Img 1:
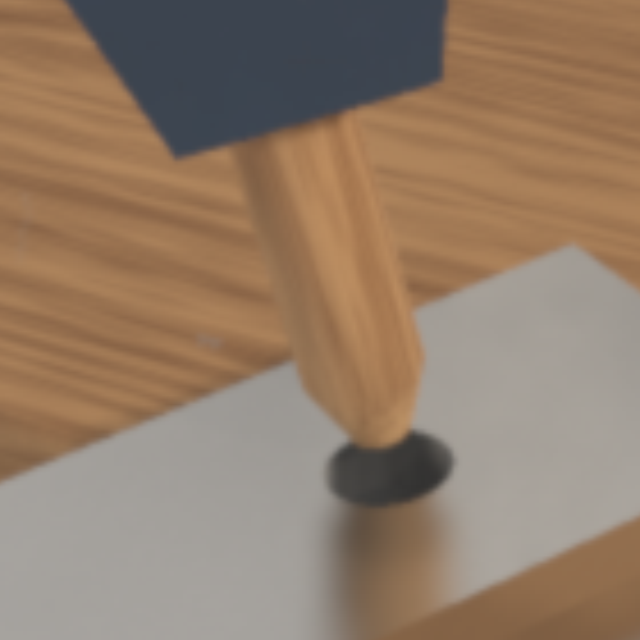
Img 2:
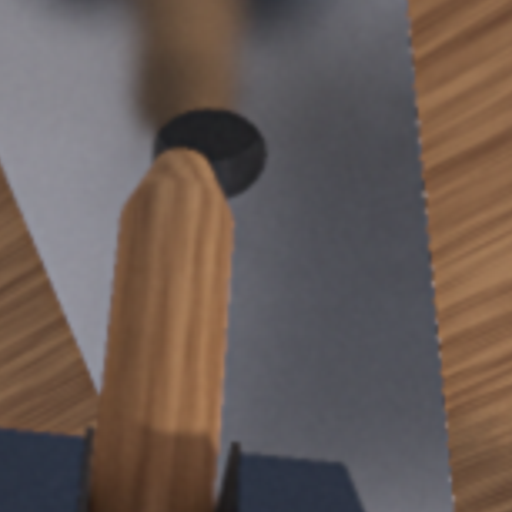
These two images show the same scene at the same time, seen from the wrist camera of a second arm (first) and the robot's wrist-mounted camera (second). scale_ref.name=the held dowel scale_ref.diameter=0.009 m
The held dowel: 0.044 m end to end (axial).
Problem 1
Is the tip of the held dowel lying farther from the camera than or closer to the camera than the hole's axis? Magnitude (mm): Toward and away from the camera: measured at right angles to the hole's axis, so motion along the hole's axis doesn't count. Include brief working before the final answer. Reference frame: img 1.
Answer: Img 1: tip at (380, 429), hole at (388, 467)
Img 2: tip at (181, 169), hole at (208, 156)
Let g be the gap along the axis, d the offset away from img 1's camera, and s the offset to the right in img 1
s ≈ -0.1 mm
In img 1 it looks 2.8 mm out along the axis: 0.82 g + 0.58 d = 2.8
In img 2 it looks -2.2 mm across the axis (right is positive): -0.98 d + 0.21 s = -2.2
Solving: g = 1.8 mm, d = 2.2 mm
=> Farther, 2.2 mm

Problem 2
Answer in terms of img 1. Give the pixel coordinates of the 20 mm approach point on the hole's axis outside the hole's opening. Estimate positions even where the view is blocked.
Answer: (351, 232)

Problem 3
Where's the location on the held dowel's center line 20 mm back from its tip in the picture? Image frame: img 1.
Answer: (312, 196)

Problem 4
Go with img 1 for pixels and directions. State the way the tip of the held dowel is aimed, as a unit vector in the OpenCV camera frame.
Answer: [0.16, 0.80, 0.59]

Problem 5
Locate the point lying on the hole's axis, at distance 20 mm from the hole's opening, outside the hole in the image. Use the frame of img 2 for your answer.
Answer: (202, 342)

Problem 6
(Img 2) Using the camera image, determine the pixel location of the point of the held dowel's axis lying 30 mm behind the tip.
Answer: (152, 491)

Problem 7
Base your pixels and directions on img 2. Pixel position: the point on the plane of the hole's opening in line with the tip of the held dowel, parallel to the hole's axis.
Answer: (181, 153)

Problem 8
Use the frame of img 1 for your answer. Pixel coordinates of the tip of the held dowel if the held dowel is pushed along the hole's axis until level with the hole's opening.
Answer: (384, 450)

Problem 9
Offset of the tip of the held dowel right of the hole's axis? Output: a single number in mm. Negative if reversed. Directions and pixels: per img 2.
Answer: -2.2

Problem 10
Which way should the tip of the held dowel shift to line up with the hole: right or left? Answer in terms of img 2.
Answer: Right

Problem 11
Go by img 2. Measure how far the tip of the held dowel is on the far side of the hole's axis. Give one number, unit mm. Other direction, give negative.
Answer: -0.3
